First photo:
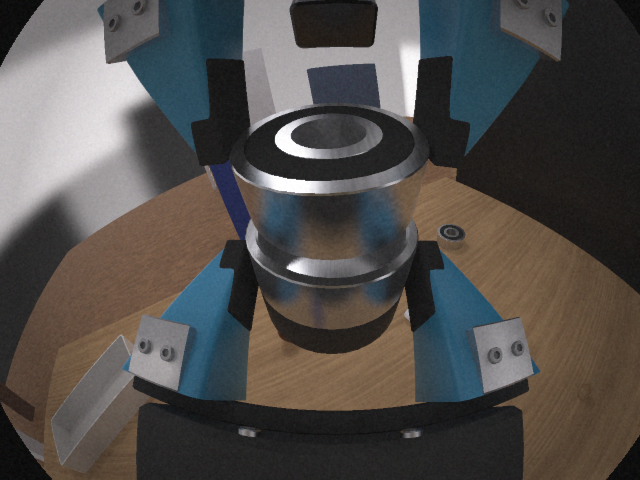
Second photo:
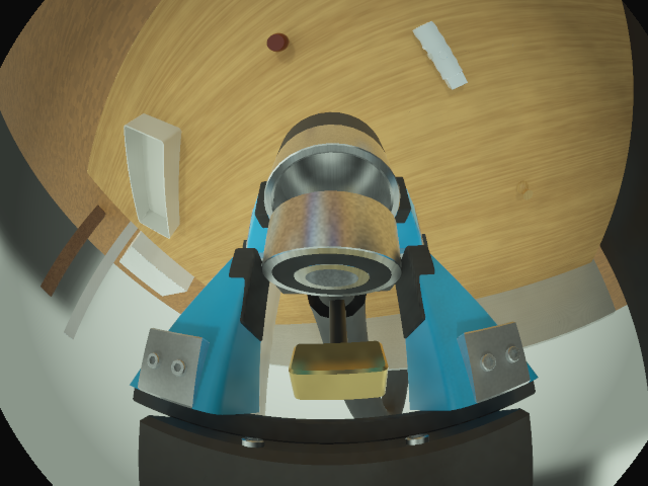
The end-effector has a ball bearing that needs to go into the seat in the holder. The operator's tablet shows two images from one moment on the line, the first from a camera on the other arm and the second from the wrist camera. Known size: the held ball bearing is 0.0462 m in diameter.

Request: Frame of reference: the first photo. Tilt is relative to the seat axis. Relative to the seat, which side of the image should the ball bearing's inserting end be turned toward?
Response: Left

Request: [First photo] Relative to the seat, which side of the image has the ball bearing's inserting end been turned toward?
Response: Right

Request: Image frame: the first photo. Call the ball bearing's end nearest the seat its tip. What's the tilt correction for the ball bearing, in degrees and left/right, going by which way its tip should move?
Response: 2° left

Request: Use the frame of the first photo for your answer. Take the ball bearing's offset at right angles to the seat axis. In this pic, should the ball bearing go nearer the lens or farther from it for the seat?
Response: Farther

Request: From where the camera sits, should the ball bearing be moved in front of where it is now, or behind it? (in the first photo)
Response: behind

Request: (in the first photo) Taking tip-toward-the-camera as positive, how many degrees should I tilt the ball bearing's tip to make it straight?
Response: 13 degrees
